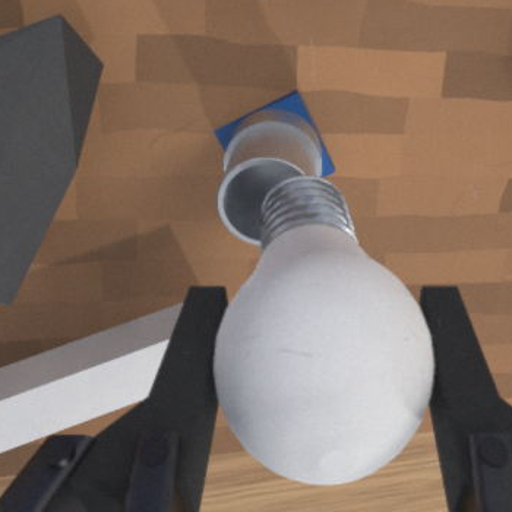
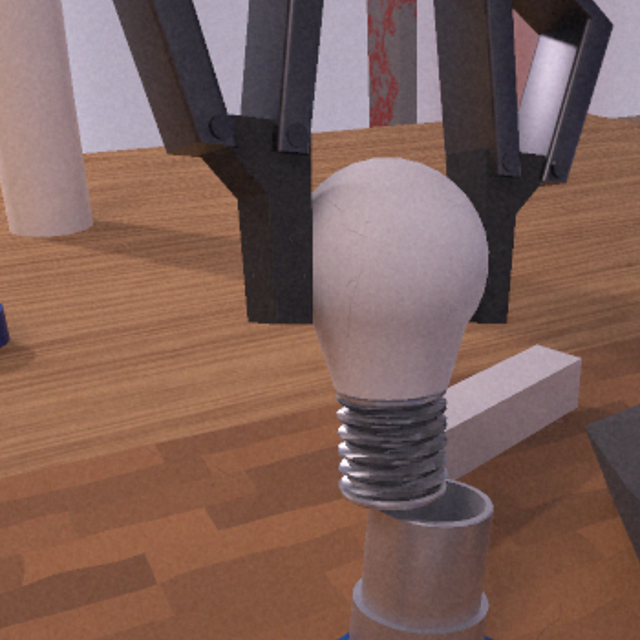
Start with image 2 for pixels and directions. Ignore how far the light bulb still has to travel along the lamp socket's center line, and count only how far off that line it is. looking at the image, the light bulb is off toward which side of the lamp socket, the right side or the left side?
the left side
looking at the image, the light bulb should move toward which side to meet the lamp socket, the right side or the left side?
the right side
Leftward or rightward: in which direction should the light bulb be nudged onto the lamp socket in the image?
Rightward
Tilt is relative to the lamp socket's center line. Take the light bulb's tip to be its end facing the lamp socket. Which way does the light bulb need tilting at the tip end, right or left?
Left
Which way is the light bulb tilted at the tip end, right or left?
Right
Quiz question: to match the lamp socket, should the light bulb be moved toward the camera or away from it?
Away from it
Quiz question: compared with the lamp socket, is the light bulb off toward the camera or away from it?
Toward it
